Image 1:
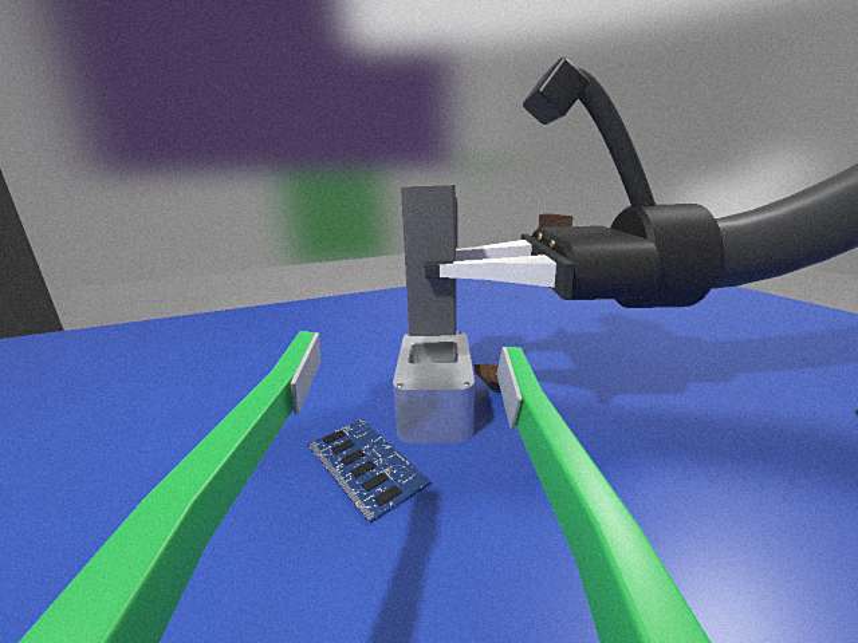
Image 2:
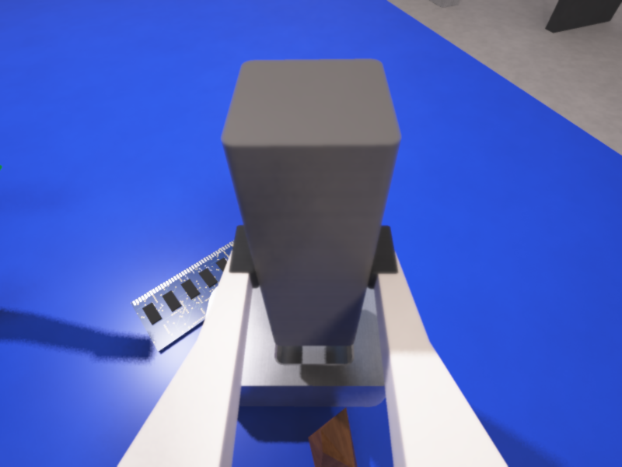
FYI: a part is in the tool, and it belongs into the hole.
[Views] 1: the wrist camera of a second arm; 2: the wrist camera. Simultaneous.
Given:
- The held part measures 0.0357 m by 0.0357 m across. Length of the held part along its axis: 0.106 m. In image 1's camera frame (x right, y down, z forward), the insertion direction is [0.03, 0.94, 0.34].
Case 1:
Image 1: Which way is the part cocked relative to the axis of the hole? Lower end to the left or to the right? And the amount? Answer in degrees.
0°
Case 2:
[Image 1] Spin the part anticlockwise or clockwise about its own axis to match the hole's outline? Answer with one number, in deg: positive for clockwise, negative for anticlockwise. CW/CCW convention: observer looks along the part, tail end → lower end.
0
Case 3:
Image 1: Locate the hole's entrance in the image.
(433, 352)
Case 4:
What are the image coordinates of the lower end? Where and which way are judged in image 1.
(433, 326)
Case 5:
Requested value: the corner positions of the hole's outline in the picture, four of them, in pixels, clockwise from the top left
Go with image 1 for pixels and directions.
(412, 342), (455, 342), (457, 362), (408, 363)
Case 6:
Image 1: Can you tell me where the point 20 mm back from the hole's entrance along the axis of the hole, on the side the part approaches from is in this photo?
(432, 329)
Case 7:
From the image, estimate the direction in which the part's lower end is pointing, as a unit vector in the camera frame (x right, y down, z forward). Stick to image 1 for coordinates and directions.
[0.03, 0.94, 0.35]
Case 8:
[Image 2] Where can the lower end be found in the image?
(314, 308)
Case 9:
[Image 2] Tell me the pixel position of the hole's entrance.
(314, 326)
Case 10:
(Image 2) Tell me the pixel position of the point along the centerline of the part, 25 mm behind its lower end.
(313, 280)
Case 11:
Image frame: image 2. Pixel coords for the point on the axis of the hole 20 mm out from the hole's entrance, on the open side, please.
(314, 309)
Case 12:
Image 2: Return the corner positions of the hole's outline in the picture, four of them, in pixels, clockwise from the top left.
(280, 294), (348, 294), (352, 363), (275, 363)
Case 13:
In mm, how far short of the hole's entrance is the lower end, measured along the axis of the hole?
22 mm
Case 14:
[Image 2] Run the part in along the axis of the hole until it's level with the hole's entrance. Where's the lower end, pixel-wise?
(314, 327)
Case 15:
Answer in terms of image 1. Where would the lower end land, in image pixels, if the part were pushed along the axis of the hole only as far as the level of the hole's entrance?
(434, 352)
